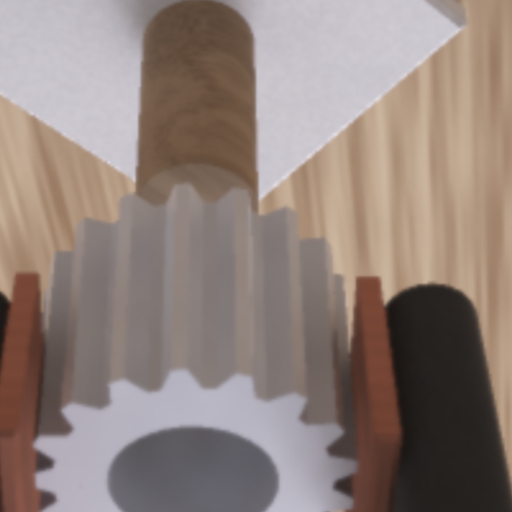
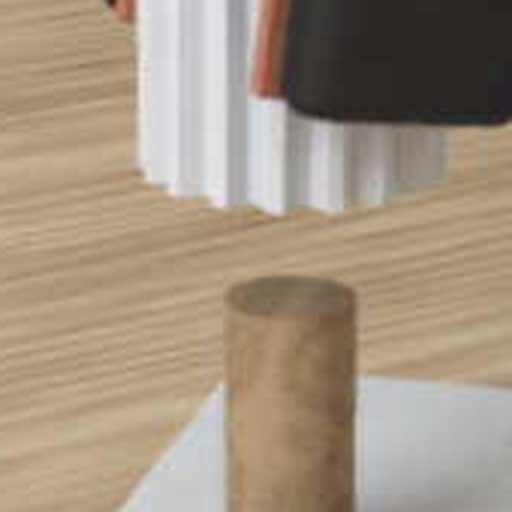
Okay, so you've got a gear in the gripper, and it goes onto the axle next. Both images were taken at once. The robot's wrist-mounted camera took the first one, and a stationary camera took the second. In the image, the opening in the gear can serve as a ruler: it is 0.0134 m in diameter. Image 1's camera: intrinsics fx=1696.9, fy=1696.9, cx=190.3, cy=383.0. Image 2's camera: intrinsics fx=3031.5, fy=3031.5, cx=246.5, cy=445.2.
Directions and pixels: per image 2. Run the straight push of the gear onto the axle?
Yes. It's lined up and straight, so push it straight on.

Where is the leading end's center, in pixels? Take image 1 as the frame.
(195,297)

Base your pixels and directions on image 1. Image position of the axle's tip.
(196,211)

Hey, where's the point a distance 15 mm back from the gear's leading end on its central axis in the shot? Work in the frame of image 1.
(193,429)

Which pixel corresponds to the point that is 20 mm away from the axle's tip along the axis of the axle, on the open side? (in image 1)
(194,374)

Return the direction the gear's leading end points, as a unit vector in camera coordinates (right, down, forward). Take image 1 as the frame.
[0.01, -0.74, 0.68]

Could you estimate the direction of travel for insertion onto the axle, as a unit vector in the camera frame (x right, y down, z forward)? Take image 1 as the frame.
[0.01, -0.74, 0.67]

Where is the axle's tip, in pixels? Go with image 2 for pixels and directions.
(290,296)

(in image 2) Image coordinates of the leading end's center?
(294,166)

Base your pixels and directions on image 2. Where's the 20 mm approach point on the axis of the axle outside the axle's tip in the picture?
(291,65)

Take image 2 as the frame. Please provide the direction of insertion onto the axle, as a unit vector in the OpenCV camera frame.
[0.00, 0.93, 0.37]

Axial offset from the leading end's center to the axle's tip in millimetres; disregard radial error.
11 mm

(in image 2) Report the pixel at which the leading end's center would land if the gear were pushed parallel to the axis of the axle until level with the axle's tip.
(293,296)

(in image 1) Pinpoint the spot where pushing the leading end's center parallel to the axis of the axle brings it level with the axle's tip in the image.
(196,209)
